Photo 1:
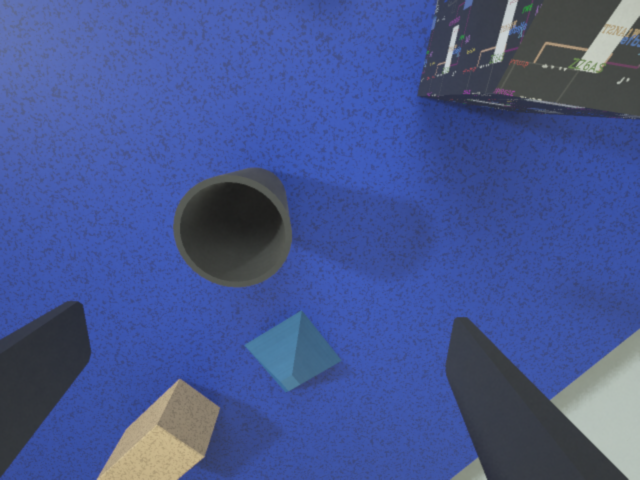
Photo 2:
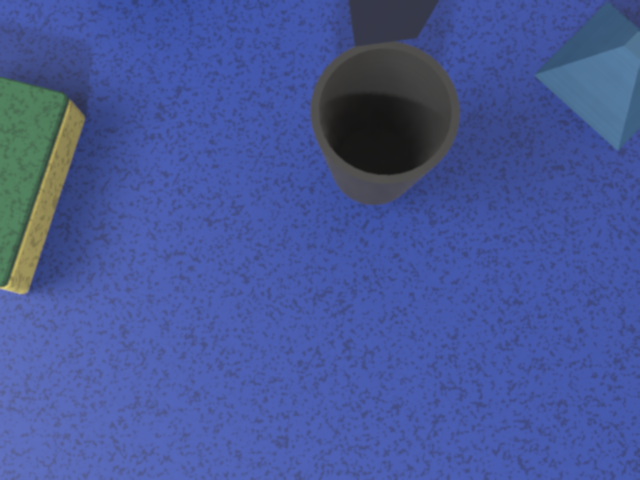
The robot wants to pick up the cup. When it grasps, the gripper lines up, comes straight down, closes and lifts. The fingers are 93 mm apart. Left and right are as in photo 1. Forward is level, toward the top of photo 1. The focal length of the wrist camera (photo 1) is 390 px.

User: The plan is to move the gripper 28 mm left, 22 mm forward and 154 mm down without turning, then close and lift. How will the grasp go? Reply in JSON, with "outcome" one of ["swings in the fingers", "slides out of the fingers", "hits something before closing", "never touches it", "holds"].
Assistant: {"outcome": "slides out of the fingers"}

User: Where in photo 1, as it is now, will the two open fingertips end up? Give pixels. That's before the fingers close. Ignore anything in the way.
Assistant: (175, 158) and (328, 165)

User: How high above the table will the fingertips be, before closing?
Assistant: 36 mm
